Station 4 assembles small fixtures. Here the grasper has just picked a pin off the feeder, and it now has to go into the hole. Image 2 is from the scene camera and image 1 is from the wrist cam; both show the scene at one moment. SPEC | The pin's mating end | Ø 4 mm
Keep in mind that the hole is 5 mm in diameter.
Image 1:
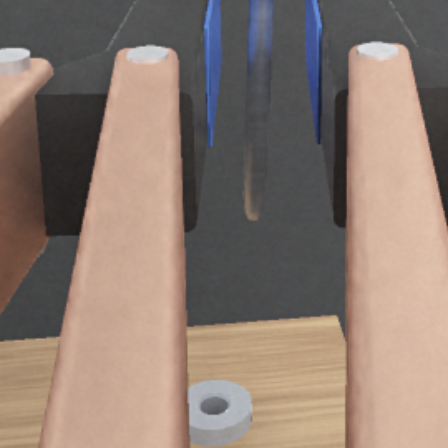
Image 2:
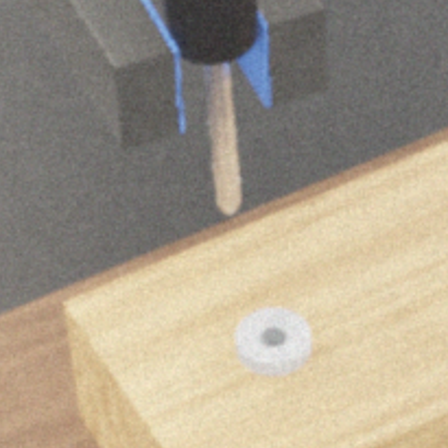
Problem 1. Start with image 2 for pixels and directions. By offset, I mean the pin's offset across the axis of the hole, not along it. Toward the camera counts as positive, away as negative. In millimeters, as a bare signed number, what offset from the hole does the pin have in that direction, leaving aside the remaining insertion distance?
3

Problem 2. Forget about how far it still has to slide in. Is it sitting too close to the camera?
Yes

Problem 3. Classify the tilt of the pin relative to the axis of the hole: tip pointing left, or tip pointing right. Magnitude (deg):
right, 1°

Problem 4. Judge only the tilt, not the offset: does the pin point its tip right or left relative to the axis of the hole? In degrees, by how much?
right, 1°

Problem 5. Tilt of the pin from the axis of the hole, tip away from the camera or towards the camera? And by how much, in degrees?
away, 2°
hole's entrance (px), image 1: [214, 403]
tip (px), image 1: [253, 217]
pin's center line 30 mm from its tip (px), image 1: [259, 46]
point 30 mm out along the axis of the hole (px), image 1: [213, 250]
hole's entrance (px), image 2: [273, 335]
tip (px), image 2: [229, 209]
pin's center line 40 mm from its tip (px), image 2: [213, 37]
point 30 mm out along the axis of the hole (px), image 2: [266, 219]
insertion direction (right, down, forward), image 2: [0.00, 0.68, 0.73]
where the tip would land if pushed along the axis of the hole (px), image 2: [239, 349]
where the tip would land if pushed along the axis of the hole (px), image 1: [252, 400]

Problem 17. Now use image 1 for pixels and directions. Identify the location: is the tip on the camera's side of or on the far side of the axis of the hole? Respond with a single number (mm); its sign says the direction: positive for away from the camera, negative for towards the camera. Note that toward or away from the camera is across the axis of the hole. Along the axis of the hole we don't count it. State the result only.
0

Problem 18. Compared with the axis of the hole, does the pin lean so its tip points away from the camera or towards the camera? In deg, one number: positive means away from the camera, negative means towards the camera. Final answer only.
-2

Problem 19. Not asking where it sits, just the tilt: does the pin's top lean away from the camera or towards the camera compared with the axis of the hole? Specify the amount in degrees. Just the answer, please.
away, 2°

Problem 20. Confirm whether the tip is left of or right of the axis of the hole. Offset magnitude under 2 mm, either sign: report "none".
right
